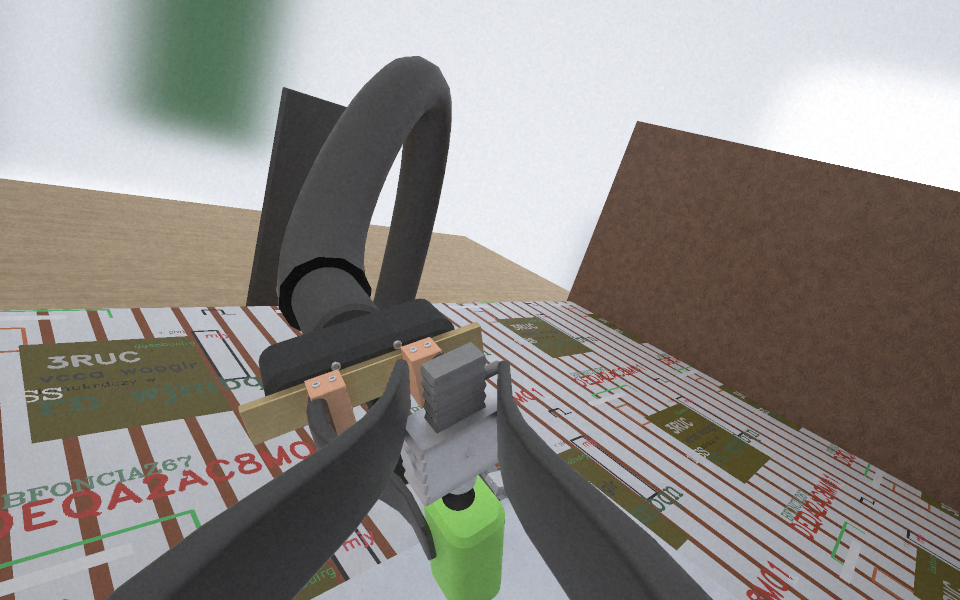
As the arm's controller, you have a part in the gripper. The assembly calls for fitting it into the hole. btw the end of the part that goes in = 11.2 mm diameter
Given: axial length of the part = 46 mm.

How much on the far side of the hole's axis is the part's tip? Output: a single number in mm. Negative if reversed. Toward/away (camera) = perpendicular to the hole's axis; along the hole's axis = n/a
-11.1
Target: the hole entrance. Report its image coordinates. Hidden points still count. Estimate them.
[458, 495]
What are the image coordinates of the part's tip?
[457, 477]
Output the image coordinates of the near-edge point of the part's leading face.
[458, 494]
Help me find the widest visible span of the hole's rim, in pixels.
33 px
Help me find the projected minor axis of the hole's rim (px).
30 px
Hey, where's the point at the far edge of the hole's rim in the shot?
[457, 480]
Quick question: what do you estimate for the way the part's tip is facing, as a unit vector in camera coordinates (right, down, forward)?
[0.00, 0.81, 0.59]
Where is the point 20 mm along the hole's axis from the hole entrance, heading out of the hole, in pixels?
[457, 459]
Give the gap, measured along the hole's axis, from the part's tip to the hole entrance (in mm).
26.5 mm
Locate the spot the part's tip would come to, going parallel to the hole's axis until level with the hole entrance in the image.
[459, 526]
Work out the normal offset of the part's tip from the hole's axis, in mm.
11.1 mm
